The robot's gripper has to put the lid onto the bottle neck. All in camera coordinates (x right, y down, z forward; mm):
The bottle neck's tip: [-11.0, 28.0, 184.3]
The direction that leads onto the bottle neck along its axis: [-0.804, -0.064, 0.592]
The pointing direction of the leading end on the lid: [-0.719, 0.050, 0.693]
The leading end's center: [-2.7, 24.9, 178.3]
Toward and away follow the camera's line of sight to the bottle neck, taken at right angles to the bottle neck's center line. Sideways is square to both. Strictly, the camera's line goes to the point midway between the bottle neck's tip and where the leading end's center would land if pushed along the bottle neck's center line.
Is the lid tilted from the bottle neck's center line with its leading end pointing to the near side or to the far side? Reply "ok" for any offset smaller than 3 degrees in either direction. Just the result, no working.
Far side

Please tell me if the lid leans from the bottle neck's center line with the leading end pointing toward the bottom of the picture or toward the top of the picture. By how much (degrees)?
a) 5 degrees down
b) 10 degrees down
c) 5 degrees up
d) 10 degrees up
a

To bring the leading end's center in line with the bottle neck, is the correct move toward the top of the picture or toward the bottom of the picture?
Down
